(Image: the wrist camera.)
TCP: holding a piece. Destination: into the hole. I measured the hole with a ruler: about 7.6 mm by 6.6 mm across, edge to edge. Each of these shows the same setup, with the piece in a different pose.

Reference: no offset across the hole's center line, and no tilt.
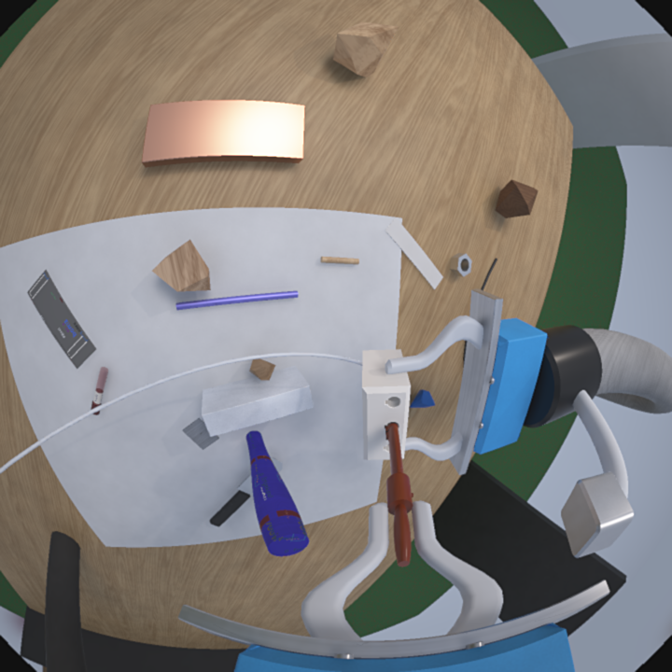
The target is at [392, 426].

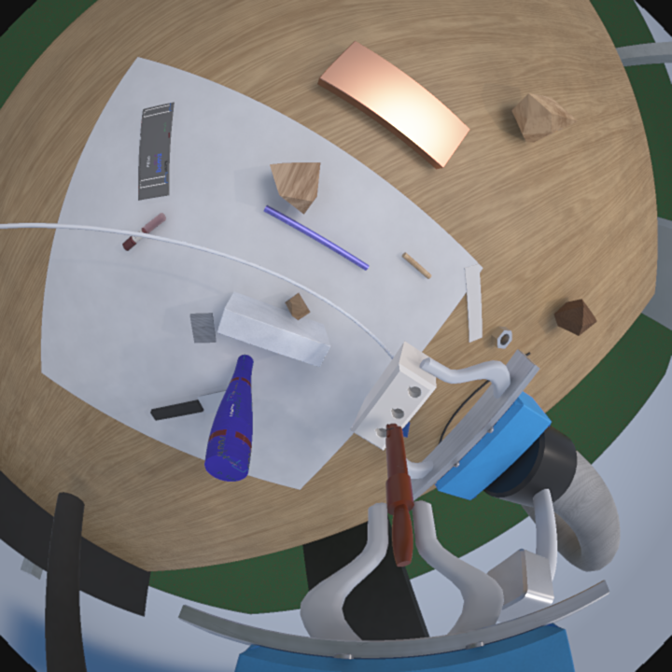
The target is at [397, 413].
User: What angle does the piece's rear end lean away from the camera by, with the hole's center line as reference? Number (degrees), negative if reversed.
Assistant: 5.9
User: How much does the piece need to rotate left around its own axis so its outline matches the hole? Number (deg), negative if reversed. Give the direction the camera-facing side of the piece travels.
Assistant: -0.7
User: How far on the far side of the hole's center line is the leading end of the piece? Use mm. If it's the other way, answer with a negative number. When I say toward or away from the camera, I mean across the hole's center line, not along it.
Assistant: 3.7
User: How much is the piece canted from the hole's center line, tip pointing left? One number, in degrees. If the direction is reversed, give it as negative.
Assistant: 12.4
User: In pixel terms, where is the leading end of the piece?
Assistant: [392, 427]
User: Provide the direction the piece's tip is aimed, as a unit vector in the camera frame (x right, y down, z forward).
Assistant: [0.09, -0.38, 0.92]

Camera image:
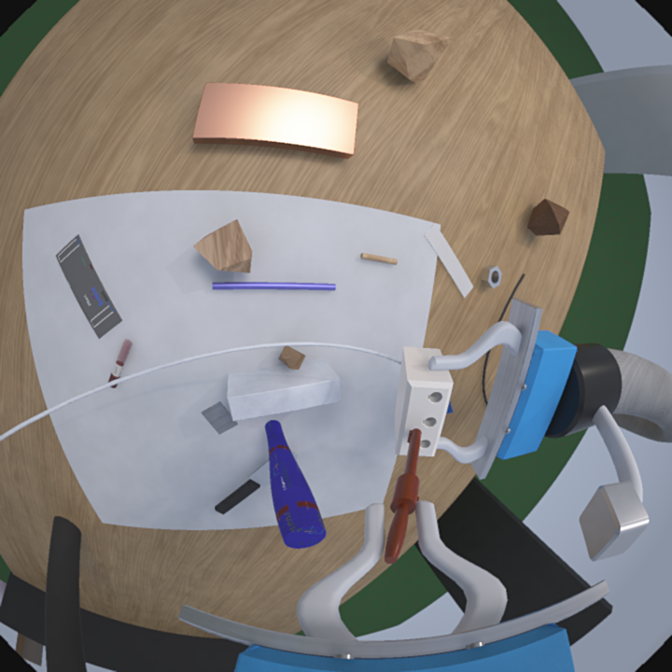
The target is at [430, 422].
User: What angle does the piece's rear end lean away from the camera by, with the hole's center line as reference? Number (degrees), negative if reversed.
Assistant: -4.7
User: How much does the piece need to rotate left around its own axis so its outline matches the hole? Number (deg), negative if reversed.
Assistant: 5.7
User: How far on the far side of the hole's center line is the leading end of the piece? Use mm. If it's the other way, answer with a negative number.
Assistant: 2.4
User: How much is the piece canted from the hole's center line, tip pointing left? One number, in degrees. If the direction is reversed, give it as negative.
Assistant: -8.3
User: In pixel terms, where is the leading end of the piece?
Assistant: [416, 432]
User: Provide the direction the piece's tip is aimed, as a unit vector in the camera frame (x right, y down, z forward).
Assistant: [0.33, -0.30, 0.90]

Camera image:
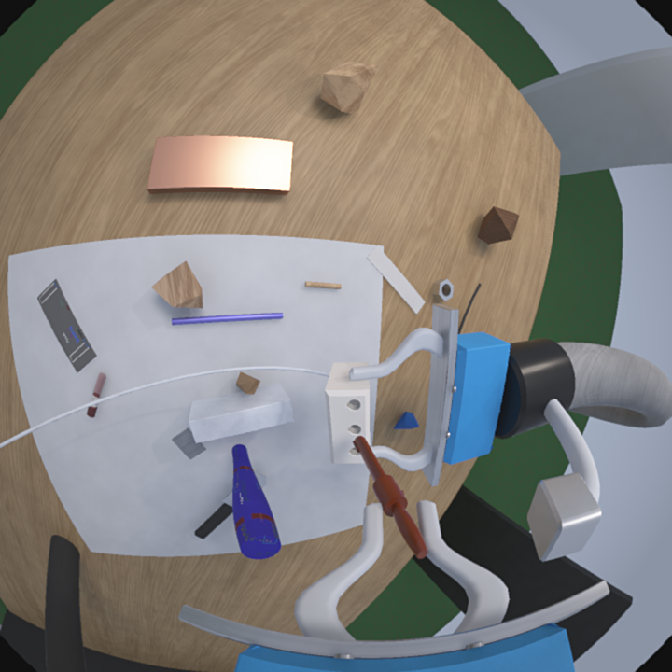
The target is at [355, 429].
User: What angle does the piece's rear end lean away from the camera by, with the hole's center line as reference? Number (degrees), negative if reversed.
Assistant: -2.4
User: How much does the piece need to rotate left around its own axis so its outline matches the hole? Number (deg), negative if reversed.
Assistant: -7.5
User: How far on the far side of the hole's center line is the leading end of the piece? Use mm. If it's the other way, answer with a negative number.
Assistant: 0.0
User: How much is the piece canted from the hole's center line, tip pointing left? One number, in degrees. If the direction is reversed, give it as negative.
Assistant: 18.1
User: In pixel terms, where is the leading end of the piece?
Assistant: [359, 439]
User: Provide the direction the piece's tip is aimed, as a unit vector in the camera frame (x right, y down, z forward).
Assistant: [-0.21, -0.22, 0.95]
